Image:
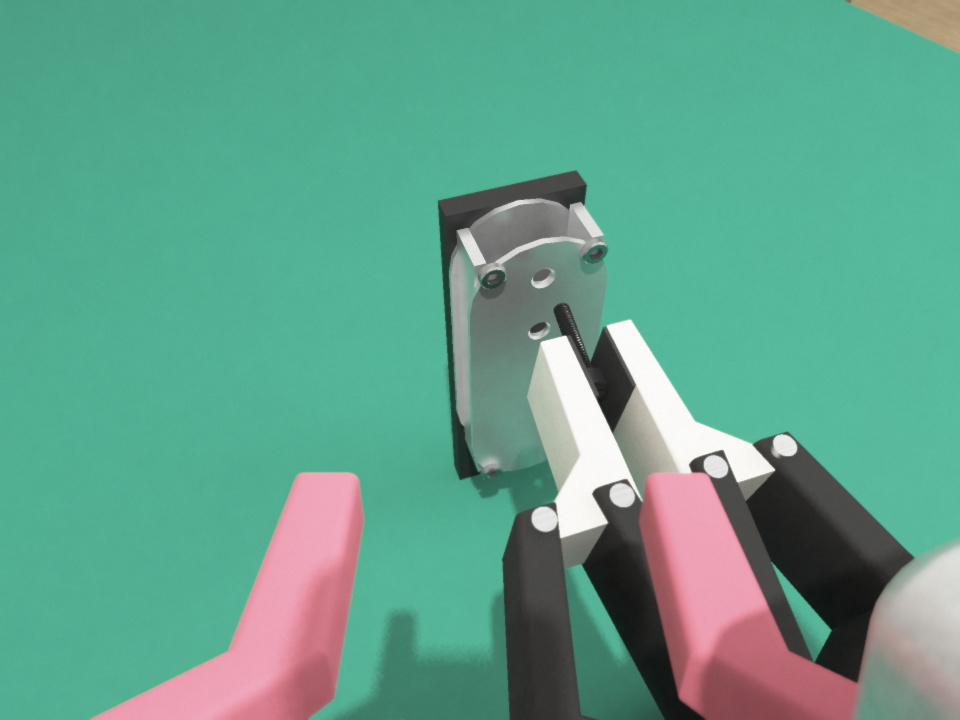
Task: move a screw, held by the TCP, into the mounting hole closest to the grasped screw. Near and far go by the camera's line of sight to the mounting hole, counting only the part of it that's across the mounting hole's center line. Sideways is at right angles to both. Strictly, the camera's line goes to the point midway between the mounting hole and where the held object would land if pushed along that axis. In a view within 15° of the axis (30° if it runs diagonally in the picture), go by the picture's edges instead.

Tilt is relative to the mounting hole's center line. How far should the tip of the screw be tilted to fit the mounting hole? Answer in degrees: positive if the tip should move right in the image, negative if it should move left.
-7°
